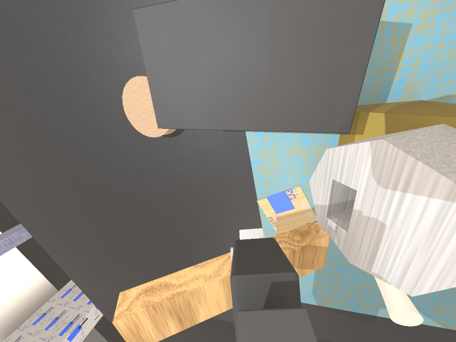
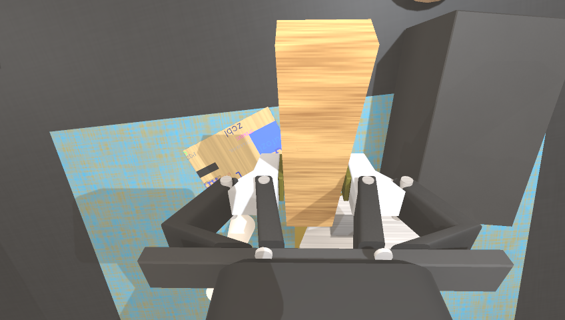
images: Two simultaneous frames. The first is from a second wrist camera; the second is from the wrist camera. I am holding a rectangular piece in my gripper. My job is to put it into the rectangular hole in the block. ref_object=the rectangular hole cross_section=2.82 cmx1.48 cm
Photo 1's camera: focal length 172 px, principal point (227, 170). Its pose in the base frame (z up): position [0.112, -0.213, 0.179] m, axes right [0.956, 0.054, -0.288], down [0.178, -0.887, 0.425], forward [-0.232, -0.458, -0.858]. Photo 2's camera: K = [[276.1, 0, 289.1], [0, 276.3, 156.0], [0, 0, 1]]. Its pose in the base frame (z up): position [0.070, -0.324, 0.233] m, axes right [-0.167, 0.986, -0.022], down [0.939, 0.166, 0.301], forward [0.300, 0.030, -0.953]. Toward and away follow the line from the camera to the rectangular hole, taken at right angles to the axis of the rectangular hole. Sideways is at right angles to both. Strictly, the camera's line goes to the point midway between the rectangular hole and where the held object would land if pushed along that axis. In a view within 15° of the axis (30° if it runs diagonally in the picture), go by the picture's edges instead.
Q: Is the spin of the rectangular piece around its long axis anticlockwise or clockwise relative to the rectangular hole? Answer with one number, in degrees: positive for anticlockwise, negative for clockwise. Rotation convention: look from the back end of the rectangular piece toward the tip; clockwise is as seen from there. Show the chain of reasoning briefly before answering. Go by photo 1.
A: Across its tip, its midline runs from (311, 237) to (327, 251)
Matched to the rectangular hole, that would run from (311, 237) to (327, 251)
So it's rolled about 0°
So: 0
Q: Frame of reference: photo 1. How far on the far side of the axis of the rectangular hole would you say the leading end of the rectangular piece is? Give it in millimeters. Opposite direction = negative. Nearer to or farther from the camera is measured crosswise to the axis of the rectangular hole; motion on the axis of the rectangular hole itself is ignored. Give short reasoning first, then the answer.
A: Photo 1: tip at (319, 244), rectangular hole at (339, 205)
Photo 2: tip at (308, 216), rectangular hole at (352, 225)
Let g be the gap along the axis, d the offset away from photo 1's camera, and s the offset downward in photo 1
s ≈ 15.5 mm
In photo 1 it looks 21.4 mm out along the axis: 0.74 g + 0.67 d - 0.06 s = 21.4
In photo 2 it looks -25.1 mm across the axis (right is positive): -0.98 d - 0.18 s = -25.1
Solving: g = 9.6 mm, d = 22.8 mm
So: +22.8
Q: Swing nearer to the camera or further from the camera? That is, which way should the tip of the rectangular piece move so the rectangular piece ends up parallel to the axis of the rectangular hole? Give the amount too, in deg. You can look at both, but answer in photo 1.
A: 0 degrees
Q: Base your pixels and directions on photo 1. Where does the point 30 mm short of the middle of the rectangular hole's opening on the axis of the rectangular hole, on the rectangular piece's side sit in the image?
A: (295, 221)
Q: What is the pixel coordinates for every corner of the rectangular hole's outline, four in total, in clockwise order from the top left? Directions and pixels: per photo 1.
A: (331, 179), (356, 191), (346, 232), (325, 217)
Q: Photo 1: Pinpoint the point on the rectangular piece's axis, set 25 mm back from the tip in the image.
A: (285, 257)
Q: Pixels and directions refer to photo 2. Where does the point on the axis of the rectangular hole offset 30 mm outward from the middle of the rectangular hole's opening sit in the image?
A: (362, 202)
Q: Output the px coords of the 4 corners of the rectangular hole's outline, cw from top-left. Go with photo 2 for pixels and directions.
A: (329, 214), (374, 214), (378, 237), (330, 236)
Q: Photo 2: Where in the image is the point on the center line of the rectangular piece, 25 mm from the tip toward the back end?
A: (310, 195)
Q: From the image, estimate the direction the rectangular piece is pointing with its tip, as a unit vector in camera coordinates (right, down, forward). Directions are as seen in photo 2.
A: [0.02, 0.60, 0.80]
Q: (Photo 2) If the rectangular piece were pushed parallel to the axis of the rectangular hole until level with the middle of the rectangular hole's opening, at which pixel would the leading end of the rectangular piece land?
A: (308, 223)
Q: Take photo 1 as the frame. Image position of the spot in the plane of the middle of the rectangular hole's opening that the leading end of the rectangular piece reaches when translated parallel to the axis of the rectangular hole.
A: (331, 239)
